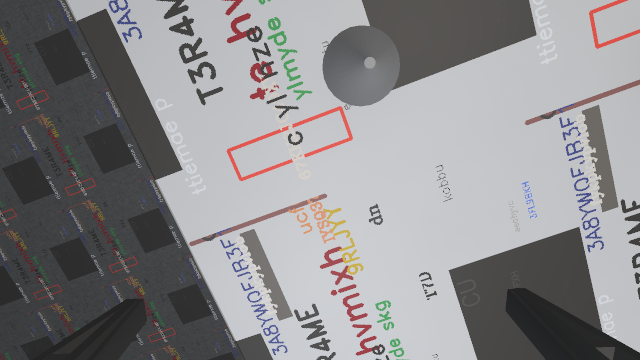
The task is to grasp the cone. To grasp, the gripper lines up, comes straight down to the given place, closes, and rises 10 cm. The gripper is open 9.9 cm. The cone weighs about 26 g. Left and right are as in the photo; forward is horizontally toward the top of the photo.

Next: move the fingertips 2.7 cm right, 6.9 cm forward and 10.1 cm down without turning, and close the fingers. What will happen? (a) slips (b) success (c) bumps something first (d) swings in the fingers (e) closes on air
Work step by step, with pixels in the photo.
Open fingertips: (276, 67) and (478, 61)
Their height above the table: 5.1 cm
Way in: clear.
Between the pads: nothing. They close 1.0 cm short of it.
Answer: e
